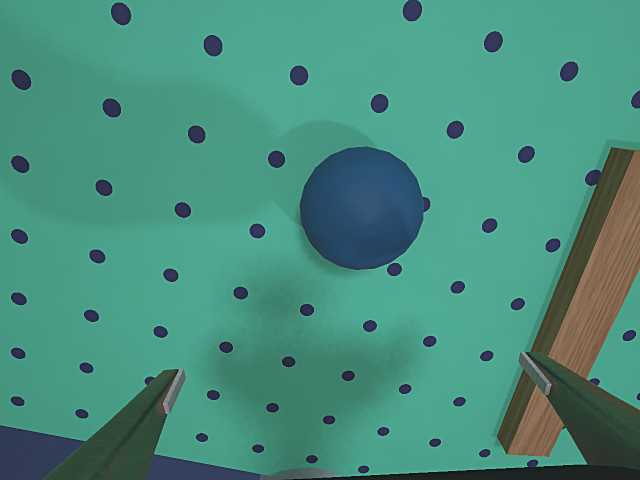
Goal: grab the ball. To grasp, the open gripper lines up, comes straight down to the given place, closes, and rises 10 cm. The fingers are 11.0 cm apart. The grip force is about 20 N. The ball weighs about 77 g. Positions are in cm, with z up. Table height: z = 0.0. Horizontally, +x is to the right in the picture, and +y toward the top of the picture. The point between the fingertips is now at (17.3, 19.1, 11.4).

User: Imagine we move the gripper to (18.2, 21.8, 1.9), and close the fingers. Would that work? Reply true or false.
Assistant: true
